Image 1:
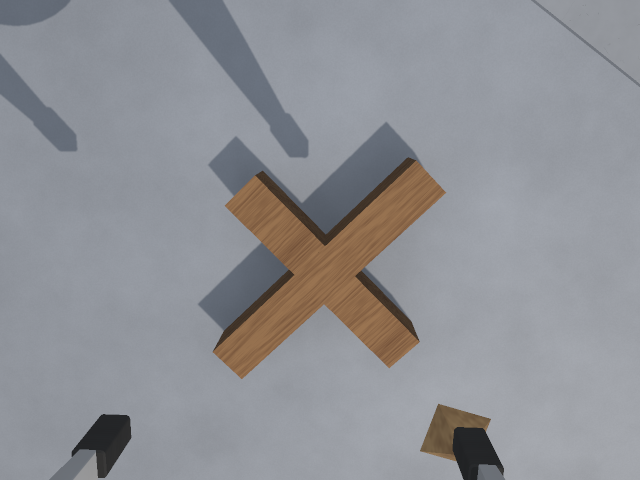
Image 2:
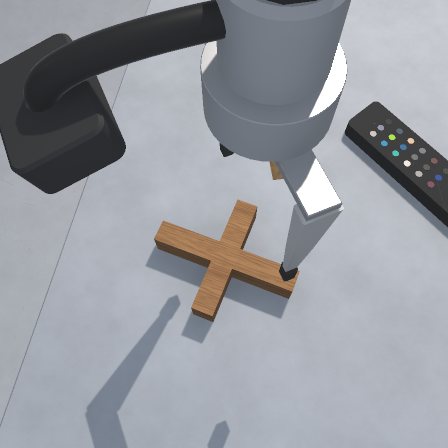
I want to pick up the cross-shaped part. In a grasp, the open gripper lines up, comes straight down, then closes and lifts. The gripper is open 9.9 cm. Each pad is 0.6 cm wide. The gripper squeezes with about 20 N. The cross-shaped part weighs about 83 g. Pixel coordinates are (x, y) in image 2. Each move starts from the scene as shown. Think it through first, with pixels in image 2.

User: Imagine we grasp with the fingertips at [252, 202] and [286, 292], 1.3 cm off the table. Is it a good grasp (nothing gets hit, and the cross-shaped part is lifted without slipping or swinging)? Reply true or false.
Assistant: Way in: a finger hits the cross-shaped part at [292, 288].
Answer: false

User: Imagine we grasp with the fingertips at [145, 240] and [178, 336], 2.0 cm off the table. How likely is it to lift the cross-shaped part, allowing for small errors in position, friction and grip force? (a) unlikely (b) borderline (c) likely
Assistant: Way in: clear.
Between the pads: nothing. They close 0.5 cm to the side of it.
Answer: a
